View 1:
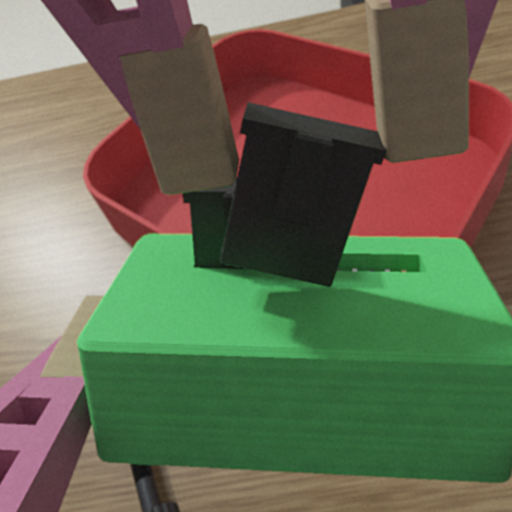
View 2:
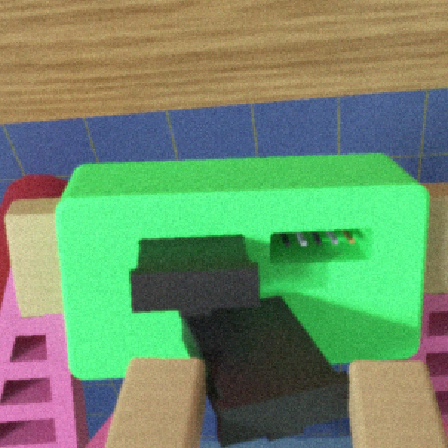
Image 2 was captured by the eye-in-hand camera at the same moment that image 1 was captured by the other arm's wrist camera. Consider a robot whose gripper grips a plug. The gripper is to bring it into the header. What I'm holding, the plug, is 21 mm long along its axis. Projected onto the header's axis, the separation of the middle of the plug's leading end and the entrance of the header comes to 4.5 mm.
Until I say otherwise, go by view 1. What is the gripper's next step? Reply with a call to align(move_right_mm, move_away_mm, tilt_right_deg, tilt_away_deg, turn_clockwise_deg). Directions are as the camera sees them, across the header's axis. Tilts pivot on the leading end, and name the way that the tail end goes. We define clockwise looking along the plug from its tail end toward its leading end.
align(13.8, 9.3, -14, 6, 0)
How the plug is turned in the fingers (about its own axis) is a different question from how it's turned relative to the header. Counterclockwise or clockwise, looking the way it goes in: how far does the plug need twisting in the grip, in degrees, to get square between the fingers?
counterclockwise, 2 degrees
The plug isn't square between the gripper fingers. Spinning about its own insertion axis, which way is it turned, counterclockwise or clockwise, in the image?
clockwise
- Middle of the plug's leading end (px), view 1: (276, 265)
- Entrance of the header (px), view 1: (371, 262)
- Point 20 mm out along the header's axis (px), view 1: (378, 138)
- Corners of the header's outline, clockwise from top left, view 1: (319, 252), (420, 254), (427, 272), (320, 270)
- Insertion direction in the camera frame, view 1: [0.03, 0.94, 0.34]
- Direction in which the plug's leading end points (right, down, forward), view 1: [-0.20, 0.87, 0.45]
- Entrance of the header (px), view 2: (321, 246)
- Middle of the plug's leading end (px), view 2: (231, 317)
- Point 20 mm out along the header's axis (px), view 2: (354, 307)
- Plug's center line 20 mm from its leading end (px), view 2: (283, 405)
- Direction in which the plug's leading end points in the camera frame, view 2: [-0.33, -0.37, 0.87]
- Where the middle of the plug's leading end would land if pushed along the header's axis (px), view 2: (229, 303)
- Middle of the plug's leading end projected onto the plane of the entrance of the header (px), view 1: (276, 292)
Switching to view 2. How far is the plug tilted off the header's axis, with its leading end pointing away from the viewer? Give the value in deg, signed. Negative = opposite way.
-10
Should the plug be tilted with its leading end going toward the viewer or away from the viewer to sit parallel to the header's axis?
Away
